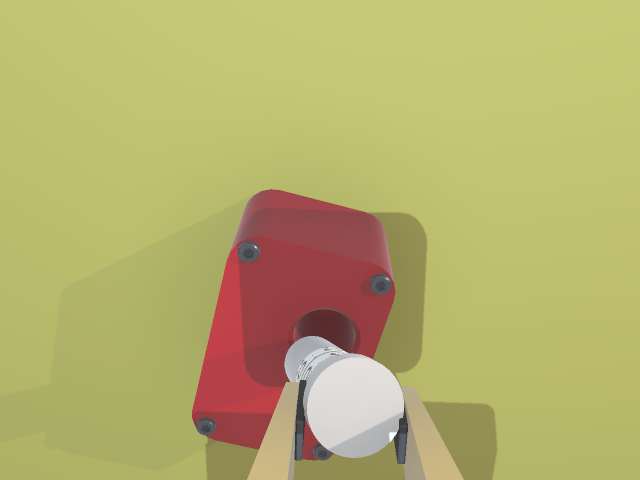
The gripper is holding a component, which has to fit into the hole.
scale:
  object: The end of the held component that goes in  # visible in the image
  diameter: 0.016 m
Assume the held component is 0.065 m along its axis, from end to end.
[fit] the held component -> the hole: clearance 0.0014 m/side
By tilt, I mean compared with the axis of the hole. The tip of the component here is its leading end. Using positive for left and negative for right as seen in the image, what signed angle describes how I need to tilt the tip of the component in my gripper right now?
-8.5°
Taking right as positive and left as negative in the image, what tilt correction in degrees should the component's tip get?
8.5°
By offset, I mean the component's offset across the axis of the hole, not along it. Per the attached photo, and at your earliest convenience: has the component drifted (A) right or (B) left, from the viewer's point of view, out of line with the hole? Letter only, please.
B
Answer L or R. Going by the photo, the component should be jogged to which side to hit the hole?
R
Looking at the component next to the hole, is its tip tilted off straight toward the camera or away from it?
Its tip is tilted off away from the camera.
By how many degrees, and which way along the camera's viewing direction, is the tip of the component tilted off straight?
28.2° away from the camera
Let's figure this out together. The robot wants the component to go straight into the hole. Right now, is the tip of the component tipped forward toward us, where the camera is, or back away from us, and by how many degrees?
Back away from us, 28.2 degrees.
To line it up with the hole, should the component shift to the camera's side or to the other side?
the camera's side
